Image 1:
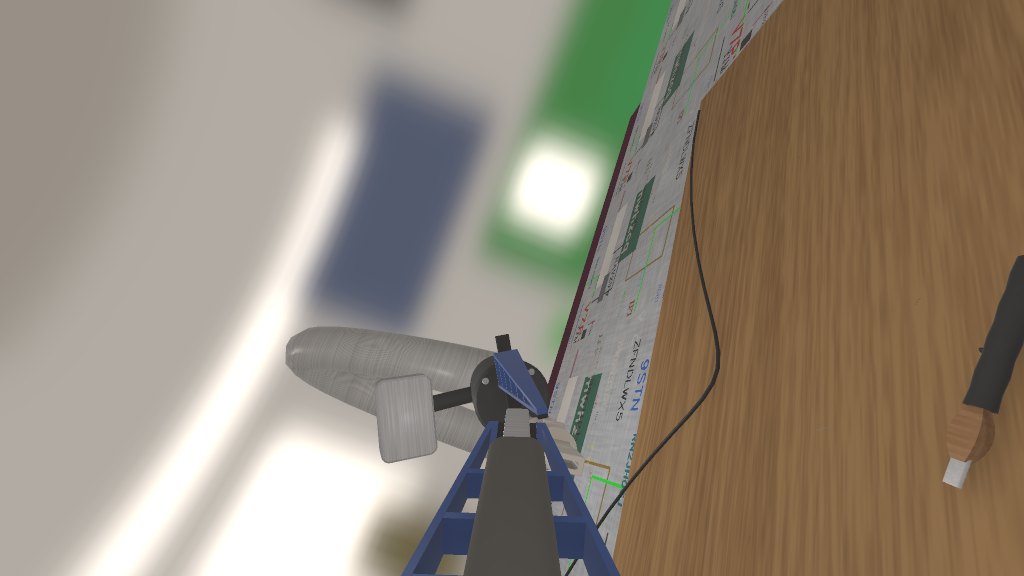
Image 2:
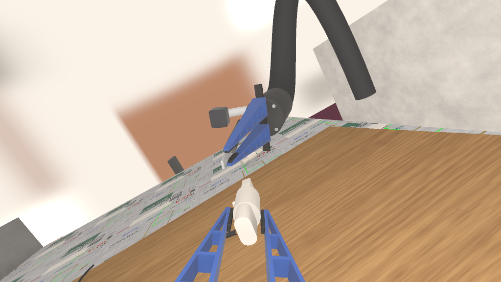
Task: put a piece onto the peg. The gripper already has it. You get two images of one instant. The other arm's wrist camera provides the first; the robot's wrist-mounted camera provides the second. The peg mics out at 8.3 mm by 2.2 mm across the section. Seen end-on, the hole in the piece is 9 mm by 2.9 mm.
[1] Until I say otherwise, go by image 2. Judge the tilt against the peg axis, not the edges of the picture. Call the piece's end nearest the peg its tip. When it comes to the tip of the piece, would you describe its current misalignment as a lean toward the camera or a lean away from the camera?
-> Away
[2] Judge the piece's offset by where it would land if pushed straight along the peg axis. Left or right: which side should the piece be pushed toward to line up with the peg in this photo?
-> left
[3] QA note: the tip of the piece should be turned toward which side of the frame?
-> Right
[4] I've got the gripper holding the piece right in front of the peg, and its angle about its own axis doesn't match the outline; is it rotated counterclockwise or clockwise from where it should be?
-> It's rotated 12° counterclockwise from where it should be.
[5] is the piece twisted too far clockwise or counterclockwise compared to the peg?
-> counterclockwise
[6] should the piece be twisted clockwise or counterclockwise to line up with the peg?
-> clockwise
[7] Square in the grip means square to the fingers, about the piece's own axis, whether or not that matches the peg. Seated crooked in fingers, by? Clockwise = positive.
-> -24°
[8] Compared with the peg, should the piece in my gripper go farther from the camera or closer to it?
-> It should go closer to the camera.
